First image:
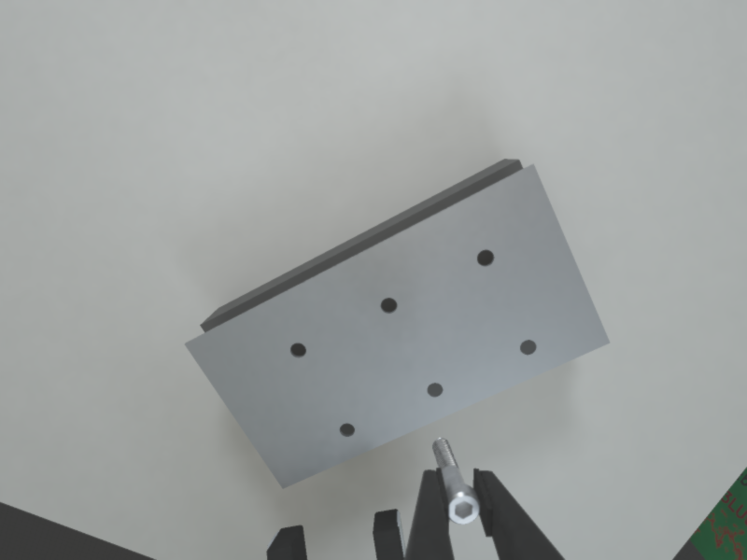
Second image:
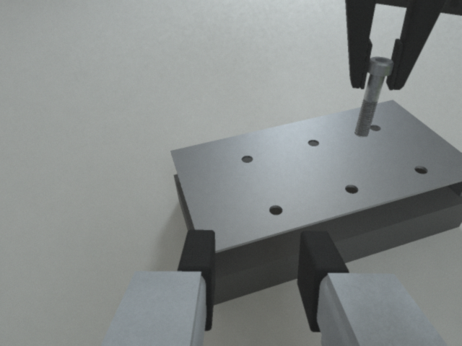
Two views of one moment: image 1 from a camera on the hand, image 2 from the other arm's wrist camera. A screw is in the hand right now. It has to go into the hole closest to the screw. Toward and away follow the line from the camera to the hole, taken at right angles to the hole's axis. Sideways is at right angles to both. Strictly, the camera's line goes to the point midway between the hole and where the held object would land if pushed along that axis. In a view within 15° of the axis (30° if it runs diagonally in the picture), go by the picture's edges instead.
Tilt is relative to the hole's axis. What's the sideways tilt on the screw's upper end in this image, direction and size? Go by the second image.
Right, 2°
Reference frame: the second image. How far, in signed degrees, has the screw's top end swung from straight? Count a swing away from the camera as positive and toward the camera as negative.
+7°
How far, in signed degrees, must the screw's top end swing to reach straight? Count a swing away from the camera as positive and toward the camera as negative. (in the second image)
-7°
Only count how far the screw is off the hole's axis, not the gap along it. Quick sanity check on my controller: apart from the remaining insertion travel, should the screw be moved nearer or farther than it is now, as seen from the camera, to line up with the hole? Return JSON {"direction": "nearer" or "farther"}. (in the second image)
{"direction": "farther"}
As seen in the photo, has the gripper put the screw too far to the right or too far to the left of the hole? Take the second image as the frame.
It has put it too far to the left.
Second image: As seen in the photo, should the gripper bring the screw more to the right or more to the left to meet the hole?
It should bring it more to the right.
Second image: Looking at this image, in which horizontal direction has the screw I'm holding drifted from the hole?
To the left.
